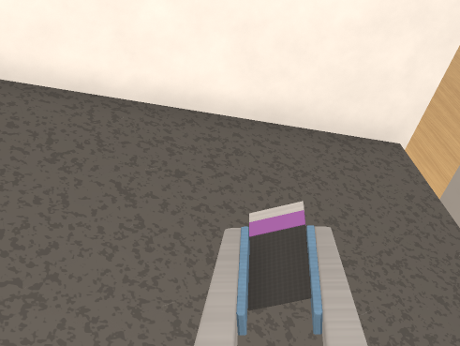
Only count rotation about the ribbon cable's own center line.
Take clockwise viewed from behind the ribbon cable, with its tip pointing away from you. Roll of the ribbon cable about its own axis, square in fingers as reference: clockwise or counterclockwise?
counterclockwise

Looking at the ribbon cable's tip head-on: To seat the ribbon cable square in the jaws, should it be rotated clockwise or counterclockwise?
counterclockwise

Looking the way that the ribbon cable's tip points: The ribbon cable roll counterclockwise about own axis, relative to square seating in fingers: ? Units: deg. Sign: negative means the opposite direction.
15

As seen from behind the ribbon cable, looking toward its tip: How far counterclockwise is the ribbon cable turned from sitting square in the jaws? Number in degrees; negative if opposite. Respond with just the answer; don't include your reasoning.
15
